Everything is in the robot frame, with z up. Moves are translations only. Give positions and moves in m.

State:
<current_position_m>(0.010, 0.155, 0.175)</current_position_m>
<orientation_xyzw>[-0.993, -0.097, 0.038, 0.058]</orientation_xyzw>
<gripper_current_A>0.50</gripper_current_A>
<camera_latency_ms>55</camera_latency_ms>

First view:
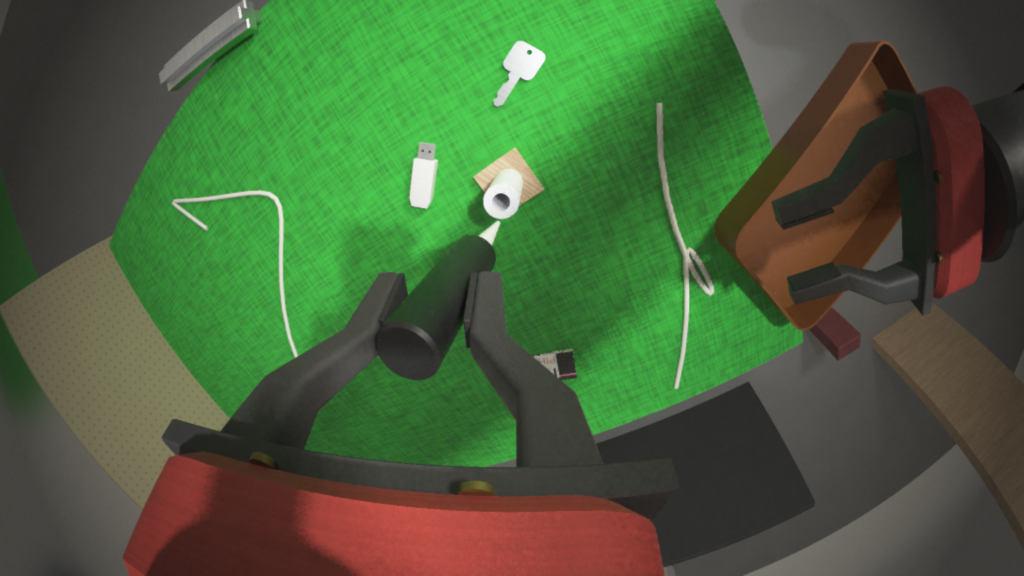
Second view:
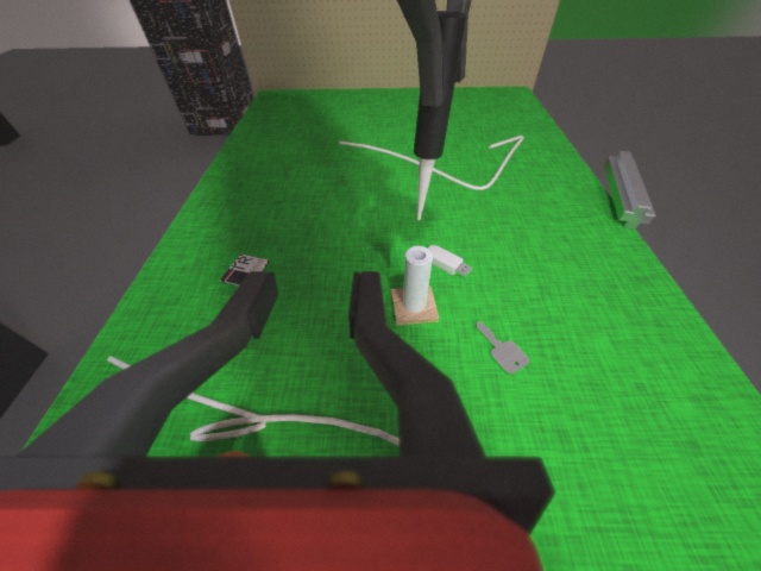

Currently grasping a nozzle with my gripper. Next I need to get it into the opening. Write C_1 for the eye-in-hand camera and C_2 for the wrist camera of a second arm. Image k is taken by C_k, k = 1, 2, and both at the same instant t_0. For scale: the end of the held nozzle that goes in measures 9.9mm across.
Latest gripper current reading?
0.50 A
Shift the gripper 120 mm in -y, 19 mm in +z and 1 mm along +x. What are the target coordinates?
(0.011, 0.035, 0.194)
